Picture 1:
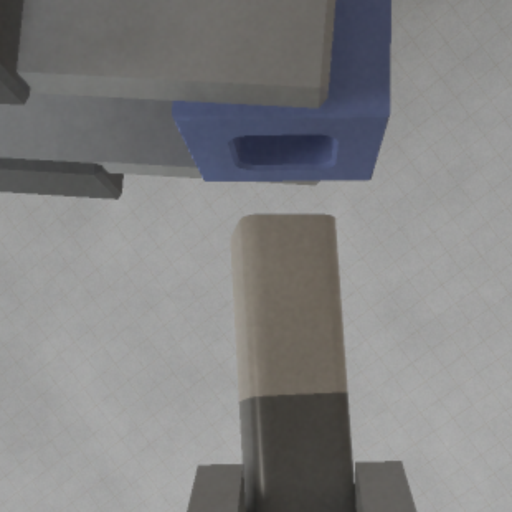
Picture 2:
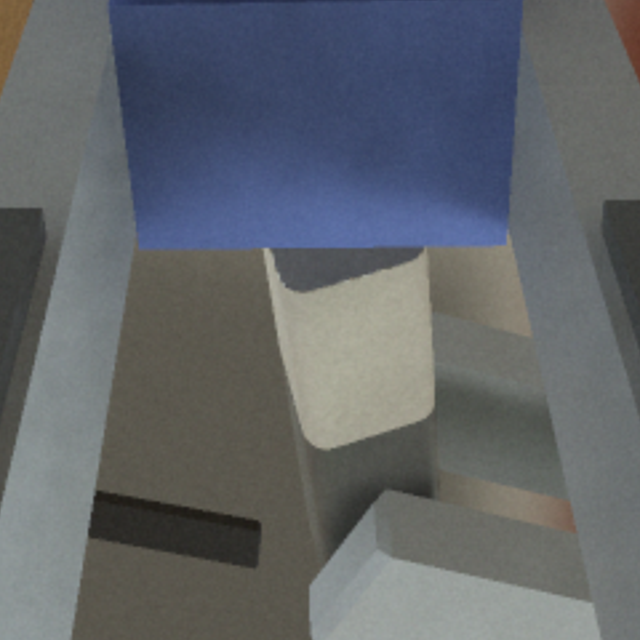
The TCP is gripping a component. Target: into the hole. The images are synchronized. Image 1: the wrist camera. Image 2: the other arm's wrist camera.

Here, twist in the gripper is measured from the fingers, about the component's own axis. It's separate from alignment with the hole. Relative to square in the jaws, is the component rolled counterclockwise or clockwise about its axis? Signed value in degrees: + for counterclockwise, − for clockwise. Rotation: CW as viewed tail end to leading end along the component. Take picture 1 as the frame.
-14
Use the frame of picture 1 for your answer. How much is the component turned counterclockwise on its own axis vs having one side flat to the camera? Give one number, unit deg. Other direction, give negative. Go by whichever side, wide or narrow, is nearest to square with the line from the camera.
-13
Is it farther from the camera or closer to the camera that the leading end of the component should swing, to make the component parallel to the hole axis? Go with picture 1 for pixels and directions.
closer
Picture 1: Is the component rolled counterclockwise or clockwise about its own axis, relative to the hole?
clockwise
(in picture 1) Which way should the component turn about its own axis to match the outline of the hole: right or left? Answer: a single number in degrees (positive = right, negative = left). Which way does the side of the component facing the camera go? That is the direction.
-15
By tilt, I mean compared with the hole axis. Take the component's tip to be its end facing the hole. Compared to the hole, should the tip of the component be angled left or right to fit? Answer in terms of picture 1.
Right.
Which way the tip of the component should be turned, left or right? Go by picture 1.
It should be turned to the right.
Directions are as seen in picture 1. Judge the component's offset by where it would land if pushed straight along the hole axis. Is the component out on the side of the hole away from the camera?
No
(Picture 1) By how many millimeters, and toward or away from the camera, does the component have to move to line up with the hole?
1.6 mm away from the camera.
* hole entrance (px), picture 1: [283, 154]
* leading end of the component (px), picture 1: [280, 228]
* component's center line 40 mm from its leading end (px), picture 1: [297, 495]
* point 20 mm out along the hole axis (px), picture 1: [282, 282]
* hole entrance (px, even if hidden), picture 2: [317, 115]
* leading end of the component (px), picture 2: [337, 212]
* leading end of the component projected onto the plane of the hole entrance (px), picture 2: [335, 117]
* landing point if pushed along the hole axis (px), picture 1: [281, 150]
